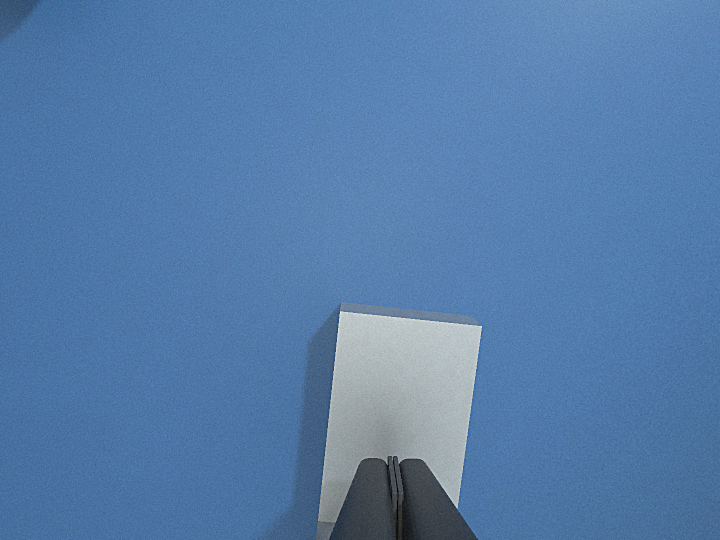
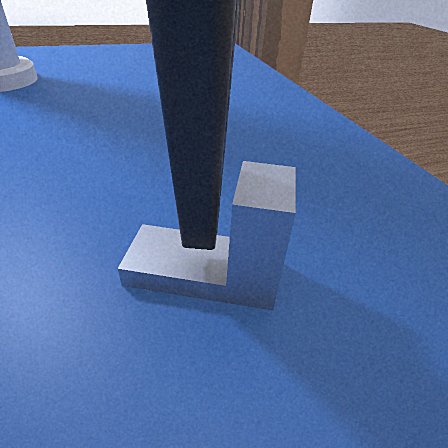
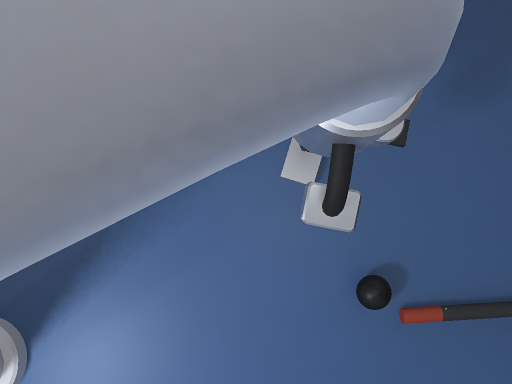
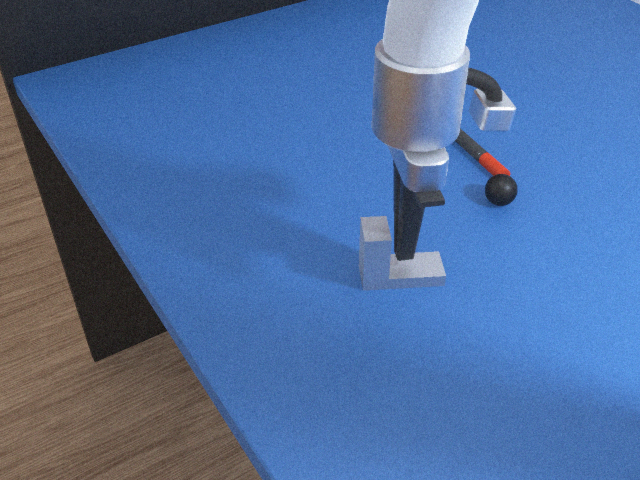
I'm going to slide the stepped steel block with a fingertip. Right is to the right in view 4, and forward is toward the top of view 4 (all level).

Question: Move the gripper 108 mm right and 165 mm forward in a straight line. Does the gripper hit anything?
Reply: No
